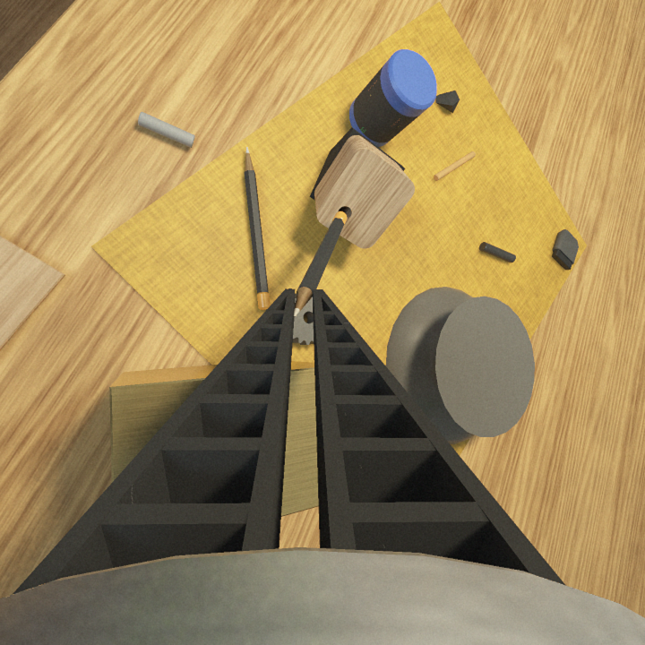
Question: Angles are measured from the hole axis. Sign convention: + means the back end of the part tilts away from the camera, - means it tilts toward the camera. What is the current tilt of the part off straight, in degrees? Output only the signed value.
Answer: -5

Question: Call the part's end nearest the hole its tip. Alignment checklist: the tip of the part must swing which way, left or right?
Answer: left

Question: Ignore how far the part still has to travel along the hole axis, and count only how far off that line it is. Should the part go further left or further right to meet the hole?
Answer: right
